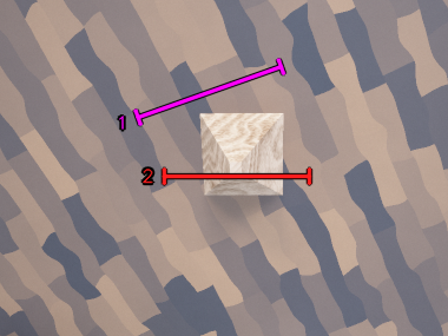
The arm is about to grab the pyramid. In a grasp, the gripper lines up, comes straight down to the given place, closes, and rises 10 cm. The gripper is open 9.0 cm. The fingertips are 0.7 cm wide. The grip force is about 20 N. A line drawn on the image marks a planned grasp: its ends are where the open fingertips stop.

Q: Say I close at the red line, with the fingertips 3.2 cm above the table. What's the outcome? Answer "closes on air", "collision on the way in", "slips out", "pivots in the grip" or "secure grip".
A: secure grip
